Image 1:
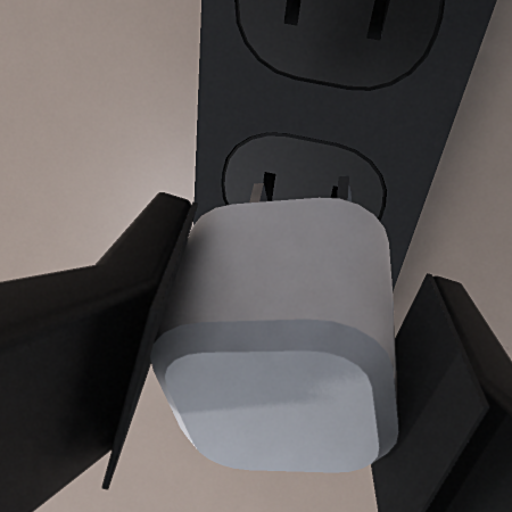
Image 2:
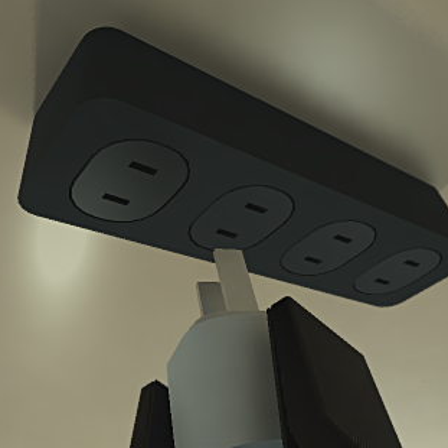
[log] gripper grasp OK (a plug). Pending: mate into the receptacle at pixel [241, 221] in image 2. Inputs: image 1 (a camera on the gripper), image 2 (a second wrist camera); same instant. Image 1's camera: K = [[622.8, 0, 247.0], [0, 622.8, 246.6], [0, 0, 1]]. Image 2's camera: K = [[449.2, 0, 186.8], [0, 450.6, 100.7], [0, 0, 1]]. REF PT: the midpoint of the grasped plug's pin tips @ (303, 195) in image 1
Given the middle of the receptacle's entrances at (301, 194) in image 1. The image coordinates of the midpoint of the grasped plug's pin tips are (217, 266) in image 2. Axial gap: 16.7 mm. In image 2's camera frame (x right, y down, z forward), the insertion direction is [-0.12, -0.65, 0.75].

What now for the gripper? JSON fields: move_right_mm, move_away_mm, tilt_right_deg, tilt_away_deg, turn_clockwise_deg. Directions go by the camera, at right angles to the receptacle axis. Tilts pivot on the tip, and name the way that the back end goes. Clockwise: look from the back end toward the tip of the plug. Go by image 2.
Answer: {"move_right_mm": 8.1, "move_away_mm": 9.6, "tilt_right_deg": -3, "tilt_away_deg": 3, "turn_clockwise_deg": 17}
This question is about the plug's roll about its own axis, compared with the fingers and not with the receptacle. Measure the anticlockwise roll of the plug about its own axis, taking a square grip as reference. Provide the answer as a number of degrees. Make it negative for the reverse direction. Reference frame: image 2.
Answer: 27
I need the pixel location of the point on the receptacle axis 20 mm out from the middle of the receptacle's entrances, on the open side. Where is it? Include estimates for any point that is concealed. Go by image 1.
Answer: (282, 267)
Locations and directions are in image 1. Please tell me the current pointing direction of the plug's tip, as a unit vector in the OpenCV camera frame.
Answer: [0.15, -0.66, 0.74]
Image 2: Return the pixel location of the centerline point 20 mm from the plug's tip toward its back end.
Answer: (239, 358)
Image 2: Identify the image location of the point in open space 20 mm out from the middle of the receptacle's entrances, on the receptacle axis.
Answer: (258, 293)
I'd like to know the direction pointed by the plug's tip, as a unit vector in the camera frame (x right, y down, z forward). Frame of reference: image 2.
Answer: [-0.16, -0.60, 0.79]
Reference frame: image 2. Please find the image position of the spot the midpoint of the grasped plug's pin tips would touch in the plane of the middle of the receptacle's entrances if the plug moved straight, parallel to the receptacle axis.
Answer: (206, 206)
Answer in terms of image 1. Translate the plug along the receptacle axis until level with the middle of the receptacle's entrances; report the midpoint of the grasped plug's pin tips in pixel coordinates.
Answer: (318, 138)
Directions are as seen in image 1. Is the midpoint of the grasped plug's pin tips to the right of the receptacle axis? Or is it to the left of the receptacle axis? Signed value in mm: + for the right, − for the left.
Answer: 0.4
